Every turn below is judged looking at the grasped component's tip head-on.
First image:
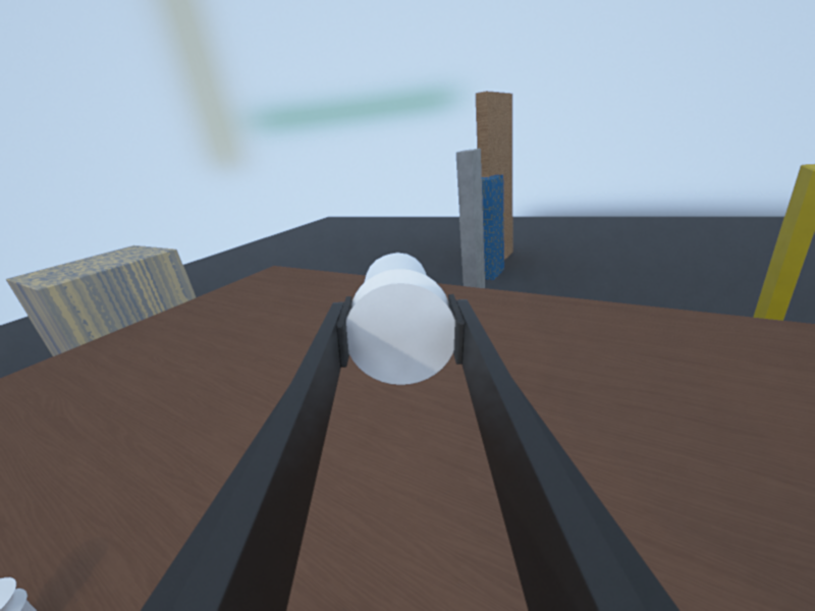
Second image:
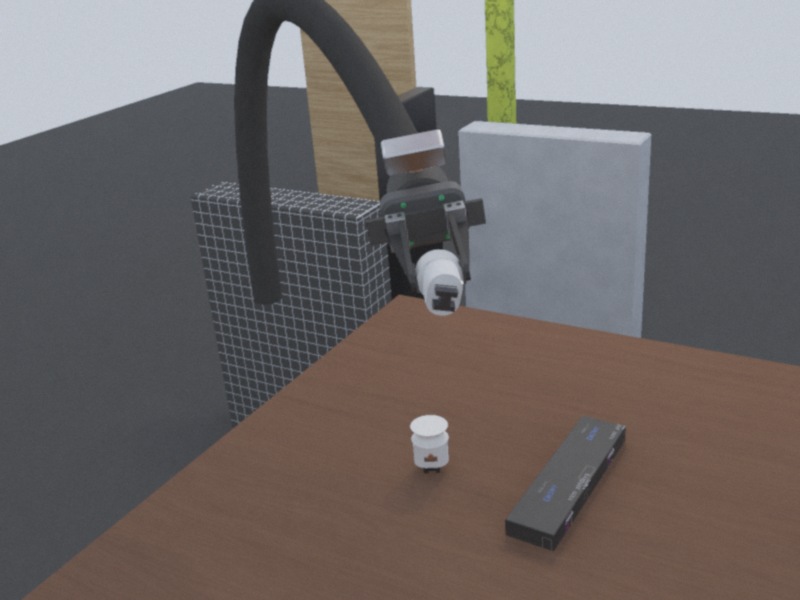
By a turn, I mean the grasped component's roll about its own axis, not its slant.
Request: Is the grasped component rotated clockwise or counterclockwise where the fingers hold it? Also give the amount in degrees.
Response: Clockwise, 18.2°
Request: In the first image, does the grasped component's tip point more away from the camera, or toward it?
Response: Away
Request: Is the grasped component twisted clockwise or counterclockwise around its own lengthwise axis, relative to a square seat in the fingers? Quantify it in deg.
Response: Clockwise, 18.2°
